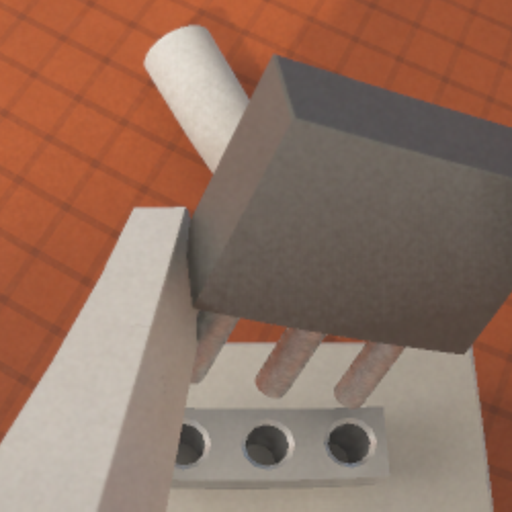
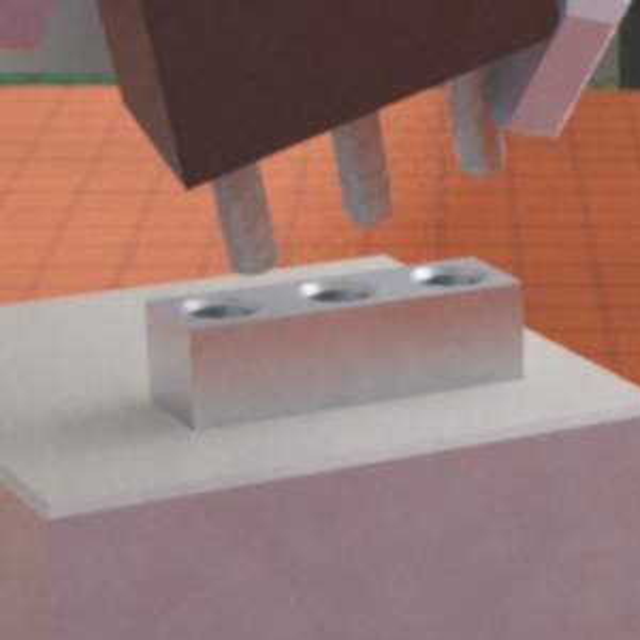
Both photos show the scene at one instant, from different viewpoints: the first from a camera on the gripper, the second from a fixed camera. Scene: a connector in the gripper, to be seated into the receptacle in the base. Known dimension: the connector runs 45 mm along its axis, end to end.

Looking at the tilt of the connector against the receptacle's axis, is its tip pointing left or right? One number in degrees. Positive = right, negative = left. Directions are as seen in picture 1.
-17
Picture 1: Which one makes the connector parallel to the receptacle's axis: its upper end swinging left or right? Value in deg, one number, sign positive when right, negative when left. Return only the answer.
-17
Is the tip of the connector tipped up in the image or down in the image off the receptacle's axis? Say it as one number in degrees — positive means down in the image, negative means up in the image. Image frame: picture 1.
26
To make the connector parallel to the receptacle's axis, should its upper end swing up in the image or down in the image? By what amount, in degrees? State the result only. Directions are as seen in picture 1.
26 degrees down
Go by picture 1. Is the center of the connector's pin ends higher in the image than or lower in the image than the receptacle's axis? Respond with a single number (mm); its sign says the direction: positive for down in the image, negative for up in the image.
-6.7
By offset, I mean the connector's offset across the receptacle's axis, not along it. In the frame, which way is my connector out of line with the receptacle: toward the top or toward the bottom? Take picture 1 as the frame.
top
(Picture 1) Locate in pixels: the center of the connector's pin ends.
[270, 385]
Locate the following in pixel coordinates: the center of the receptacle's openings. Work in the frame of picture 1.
[267, 444]
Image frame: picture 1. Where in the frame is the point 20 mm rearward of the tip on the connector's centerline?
[335, 286]
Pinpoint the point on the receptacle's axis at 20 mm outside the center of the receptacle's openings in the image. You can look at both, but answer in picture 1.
[286, 417]
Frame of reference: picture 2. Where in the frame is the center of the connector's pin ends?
[369, 207]
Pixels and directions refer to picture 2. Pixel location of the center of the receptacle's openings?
[337, 291]
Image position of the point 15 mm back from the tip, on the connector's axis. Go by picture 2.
[348, 90]
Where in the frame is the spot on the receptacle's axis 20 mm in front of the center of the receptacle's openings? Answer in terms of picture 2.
[331, 88]
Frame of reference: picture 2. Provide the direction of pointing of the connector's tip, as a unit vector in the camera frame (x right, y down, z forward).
[-0.03, 0.62, 0.79]
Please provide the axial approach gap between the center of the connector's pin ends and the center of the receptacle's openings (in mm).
9.8
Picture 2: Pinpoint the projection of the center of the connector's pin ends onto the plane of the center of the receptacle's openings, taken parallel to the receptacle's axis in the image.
[371, 307]
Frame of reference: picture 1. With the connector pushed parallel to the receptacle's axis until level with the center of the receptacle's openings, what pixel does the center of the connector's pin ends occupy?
[263, 400]
